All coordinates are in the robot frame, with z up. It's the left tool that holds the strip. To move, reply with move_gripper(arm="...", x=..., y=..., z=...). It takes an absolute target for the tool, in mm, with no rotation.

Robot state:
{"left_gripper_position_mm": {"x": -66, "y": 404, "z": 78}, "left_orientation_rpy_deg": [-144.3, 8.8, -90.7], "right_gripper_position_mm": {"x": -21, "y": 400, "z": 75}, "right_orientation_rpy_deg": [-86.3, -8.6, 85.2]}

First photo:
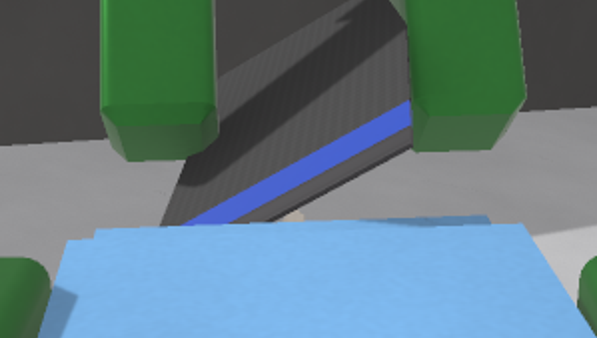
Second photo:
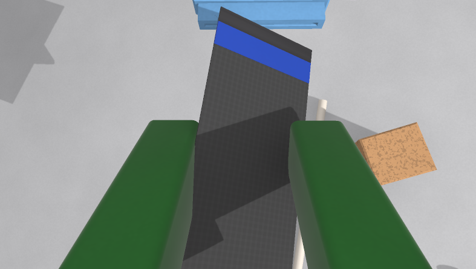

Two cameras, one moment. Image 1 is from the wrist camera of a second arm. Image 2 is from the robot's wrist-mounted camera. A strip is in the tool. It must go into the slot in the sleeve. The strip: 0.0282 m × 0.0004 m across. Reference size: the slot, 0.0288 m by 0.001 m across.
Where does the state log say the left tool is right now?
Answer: {"x": -66, "y": 404, "z": 78}
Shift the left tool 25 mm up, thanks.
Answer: move_gripper(arm="left", x=-66, y=404, z=103)
